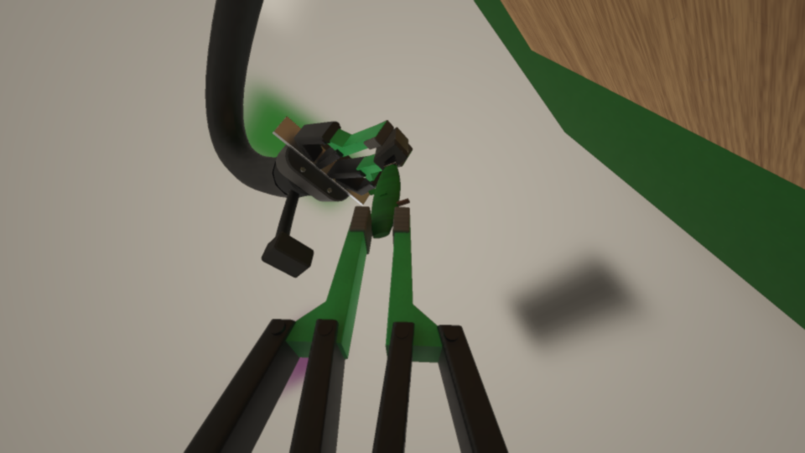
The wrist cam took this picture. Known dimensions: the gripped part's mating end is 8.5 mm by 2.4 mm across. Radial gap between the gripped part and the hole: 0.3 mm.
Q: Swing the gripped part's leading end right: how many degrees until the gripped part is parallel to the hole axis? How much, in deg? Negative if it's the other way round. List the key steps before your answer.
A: Leading end at (390, 162)
50 mm back along its center line: (383, 216)
If it were straight, that would be at (383, 216)
The difference has a component of 0.0 px right
At about 1.99 px/mm, that's 0.0 / 1.99 = 0.0 mm
Its rear end leans asin(0.0 / 50) = 0° that way
=> 0
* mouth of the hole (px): (390, 159)
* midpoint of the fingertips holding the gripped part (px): (383, 219)
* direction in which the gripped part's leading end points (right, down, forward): [0.04, -0.71, 0.71]
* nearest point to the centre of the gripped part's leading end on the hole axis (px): (390, 160)
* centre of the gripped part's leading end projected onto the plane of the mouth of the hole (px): (390, 161)
